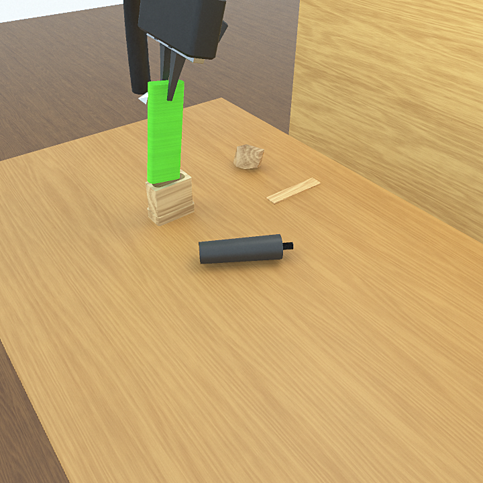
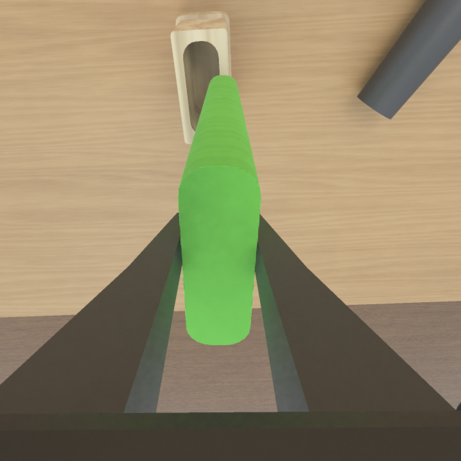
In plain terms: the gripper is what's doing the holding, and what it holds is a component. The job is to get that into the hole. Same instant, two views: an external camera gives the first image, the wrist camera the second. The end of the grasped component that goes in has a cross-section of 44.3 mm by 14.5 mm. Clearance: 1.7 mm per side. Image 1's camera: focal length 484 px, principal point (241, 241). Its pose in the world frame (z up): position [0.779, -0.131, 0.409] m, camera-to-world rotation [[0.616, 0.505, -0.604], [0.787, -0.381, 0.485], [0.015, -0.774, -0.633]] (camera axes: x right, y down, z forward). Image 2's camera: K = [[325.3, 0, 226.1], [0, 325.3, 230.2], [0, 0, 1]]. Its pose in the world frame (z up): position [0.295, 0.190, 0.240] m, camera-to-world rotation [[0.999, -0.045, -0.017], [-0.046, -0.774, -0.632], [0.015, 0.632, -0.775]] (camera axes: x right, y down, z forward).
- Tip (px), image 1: (163, 178)
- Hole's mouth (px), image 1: (168, 180)
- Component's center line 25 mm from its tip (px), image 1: (164, 161)
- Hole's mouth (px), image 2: (203, 92)
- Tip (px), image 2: (222, 121)
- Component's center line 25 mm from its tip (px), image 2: (222, 134)
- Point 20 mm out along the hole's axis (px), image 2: (202, 104)
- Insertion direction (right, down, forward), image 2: [-0.02, -0.63, 0.78]
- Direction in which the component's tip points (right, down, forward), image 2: [0.00, -0.53, 0.85]
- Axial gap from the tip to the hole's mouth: 10.7 mm
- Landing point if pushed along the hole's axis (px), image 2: (222, 114)
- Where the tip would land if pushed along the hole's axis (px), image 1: (164, 185)
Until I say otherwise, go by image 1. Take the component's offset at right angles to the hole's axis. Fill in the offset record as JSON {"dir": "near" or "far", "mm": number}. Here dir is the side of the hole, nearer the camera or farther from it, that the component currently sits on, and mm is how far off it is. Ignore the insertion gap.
{"dir": "near", "mm": 13.9}
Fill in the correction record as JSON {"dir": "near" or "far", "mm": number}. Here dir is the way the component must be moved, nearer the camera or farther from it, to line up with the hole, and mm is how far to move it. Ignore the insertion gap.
{"dir": "far", "mm": 13.9}
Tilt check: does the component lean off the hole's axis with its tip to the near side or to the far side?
Near side
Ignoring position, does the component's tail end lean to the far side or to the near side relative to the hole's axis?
Far side
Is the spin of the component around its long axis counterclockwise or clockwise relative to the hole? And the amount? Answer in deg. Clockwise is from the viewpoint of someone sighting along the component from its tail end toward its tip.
4° clockwise
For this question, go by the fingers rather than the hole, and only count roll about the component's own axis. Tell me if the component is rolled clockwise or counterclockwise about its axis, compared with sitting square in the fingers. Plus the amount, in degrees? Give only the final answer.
0°
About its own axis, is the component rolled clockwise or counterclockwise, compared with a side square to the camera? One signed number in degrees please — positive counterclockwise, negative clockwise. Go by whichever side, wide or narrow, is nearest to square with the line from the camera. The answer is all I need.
28
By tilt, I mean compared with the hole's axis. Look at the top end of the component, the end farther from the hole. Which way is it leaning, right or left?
Right
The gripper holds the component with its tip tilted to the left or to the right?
The tip is tilted to the left.
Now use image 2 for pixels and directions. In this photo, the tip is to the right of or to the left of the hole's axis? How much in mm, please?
10.7 mm right
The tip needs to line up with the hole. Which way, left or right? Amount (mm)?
10.7 mm left
